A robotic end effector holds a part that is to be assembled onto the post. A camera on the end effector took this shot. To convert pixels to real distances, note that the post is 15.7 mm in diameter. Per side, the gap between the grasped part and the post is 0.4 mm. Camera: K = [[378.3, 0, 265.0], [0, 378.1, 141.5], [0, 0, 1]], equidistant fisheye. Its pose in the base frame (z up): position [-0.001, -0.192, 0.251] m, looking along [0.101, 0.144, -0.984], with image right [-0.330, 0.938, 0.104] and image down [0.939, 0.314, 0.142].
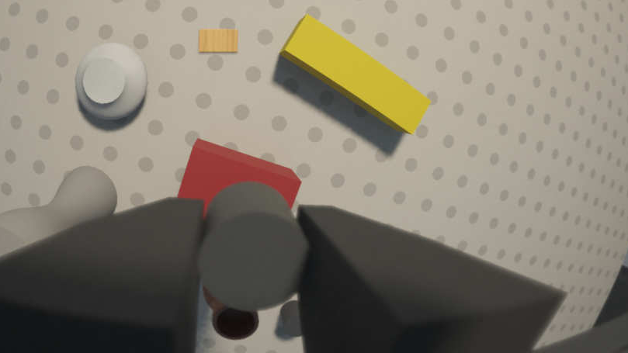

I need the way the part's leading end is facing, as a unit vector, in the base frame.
[-0.01, 0.00, -1.00]
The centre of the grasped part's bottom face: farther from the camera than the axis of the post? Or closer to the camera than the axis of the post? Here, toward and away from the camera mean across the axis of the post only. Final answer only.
Closer
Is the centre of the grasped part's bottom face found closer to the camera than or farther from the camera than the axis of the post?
Closer
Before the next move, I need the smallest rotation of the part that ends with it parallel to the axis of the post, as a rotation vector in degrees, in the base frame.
[0, -1, 0]
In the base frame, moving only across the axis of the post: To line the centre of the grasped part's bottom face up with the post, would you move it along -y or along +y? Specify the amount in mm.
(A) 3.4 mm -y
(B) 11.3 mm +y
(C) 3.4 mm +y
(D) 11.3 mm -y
B
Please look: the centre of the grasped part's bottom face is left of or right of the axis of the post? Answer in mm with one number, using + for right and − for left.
6.0
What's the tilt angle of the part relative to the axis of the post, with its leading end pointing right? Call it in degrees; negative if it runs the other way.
0.3
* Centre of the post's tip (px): (235, 322)
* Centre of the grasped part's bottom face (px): (248, 223)
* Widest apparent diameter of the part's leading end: 88 px
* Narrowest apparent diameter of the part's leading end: 81 px
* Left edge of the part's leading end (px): (204, 226)
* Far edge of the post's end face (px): (237, 340)
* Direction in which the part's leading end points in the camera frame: [-0.10, -0.15, 0.98]
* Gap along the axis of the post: 22.2 mm
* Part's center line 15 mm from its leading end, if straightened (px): (253, 249)
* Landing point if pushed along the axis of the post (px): (243, 197)
